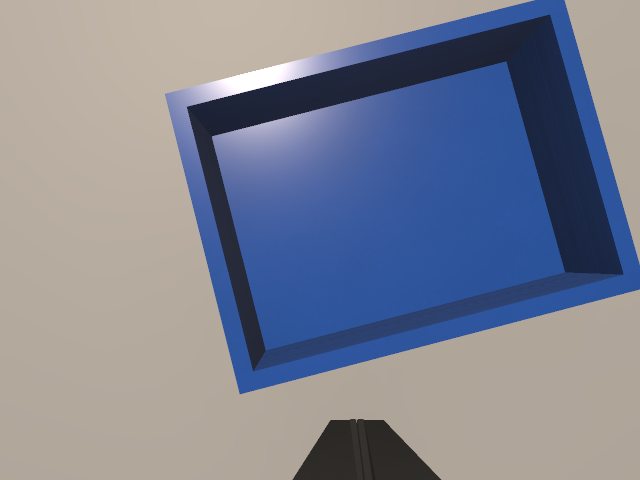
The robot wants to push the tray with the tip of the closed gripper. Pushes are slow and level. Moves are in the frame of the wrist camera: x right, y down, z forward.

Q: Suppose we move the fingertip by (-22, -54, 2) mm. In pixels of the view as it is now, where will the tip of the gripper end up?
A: (273, 224)

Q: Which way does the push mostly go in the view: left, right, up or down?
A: up

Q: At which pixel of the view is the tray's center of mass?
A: (391, 200)

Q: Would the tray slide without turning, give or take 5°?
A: No.
